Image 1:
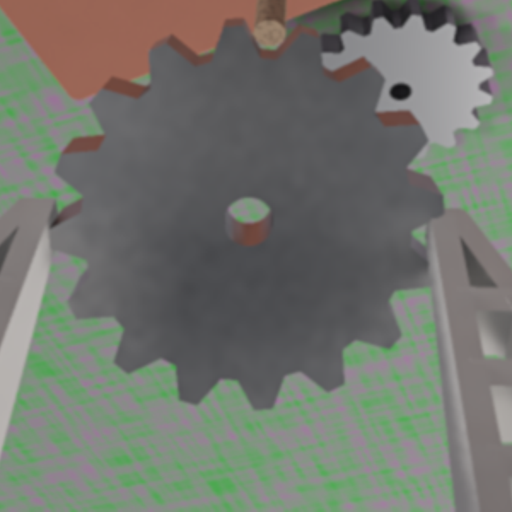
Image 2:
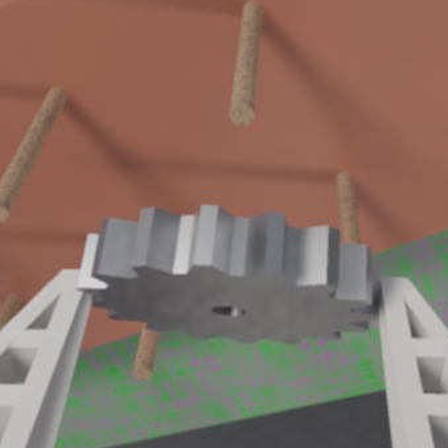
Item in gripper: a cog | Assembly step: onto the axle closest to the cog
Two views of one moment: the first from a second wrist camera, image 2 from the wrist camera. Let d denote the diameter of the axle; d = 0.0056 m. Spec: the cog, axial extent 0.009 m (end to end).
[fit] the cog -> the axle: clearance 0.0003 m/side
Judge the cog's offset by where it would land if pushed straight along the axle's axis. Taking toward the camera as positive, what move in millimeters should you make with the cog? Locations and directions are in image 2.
2.2 mm
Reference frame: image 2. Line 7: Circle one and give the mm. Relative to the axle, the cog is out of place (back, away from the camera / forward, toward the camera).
Back, away from the camera, 2.2 mm
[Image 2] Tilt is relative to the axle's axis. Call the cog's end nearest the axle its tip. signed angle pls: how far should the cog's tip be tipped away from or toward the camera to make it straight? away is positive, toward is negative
+28.0°
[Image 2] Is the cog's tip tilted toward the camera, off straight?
Yes.
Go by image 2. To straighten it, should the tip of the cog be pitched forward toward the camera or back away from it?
The tip should be pitched back away from the camera.
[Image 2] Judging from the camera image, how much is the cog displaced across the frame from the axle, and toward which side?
1.2 mm toward the right
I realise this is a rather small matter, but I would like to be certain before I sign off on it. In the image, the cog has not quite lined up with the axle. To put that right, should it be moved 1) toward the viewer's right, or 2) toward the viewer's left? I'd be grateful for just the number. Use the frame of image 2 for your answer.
2
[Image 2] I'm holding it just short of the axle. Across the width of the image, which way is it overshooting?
To the right.
